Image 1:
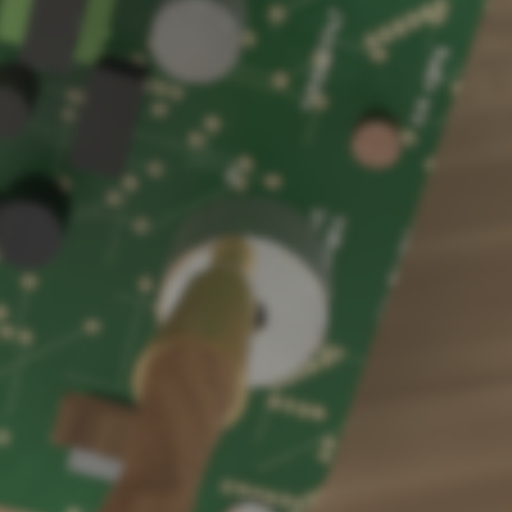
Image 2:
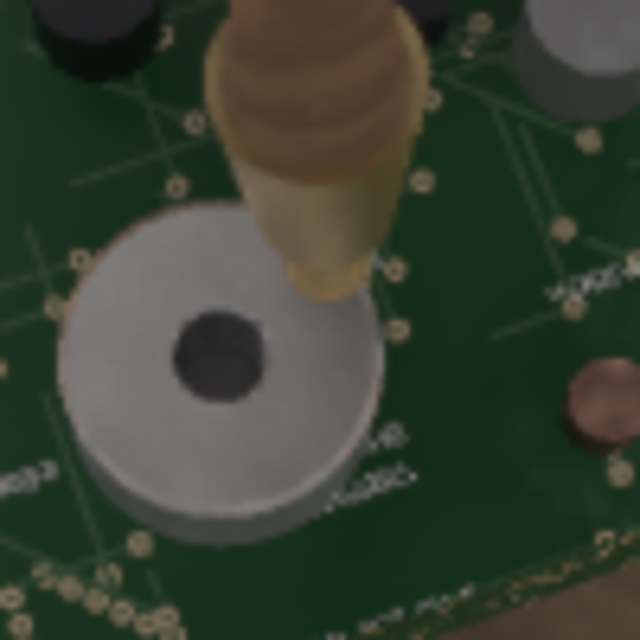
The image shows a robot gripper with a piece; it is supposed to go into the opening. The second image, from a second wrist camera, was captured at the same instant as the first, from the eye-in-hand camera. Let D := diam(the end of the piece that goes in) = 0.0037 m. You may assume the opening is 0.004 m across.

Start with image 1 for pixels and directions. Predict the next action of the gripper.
Swing the piece's tail end 4° right, pivoting on its leading end. Shift the piece 1.4 mm right and 5.8 mm farther from the camera. Then push it straight in.
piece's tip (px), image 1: [233, 255]
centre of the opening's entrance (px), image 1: [242, 316]
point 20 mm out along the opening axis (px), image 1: [225, 437]
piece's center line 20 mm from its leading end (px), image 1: [195, 372]
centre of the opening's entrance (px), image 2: [220, 354]
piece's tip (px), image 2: [327, 260]
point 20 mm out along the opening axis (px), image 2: [217, 240]
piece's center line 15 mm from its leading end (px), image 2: [320, 144]
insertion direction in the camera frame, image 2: [0.00, 0.41, 0.91]
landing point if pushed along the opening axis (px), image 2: [326, 266]
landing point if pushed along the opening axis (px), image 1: [234, 250]

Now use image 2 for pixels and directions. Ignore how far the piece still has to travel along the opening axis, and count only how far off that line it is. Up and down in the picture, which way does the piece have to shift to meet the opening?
Down

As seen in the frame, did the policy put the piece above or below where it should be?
Above

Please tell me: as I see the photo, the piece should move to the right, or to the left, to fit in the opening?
To the left
